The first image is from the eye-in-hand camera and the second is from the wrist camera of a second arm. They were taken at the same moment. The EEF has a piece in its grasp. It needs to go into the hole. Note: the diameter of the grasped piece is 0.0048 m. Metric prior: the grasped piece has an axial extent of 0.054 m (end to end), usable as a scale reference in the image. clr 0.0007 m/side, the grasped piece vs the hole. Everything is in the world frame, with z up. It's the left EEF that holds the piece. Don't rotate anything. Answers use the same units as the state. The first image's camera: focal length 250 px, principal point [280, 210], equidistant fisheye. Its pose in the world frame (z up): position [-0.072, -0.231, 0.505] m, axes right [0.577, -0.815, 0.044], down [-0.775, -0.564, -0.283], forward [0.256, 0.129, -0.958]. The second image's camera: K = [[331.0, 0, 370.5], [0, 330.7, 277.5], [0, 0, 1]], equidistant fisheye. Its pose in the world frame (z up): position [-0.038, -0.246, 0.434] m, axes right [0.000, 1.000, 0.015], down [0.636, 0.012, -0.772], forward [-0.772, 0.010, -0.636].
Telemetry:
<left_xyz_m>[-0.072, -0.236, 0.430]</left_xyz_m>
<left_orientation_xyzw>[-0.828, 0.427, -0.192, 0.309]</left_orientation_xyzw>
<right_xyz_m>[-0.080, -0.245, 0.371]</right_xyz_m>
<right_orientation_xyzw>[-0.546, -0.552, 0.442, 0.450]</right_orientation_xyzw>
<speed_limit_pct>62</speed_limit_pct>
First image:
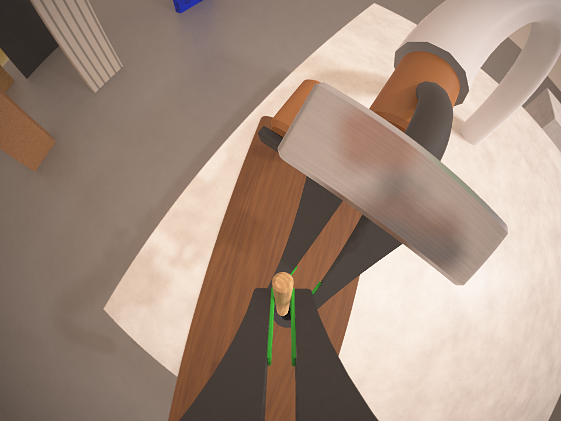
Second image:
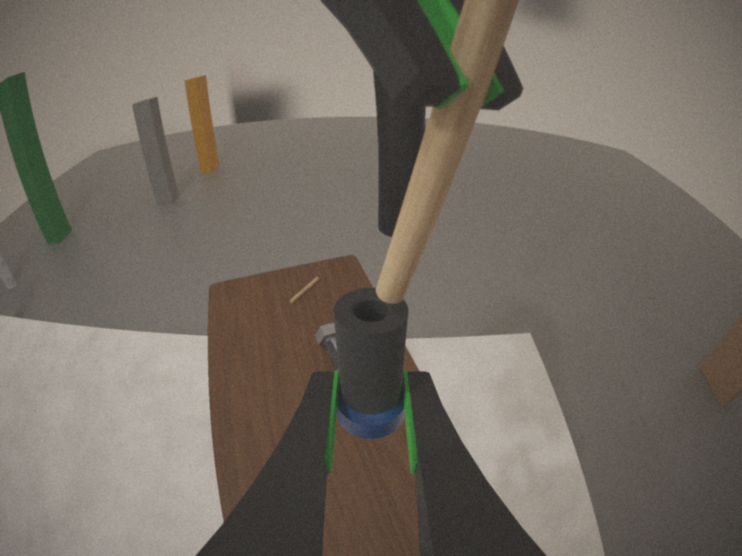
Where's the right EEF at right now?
[-0.080, -0.245, 0.371]

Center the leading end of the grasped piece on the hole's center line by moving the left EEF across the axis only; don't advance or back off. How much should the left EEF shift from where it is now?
[-0.001, -0.003, 0.000]

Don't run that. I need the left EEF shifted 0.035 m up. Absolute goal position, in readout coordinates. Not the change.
[-0.072, -0.236, 0.465]
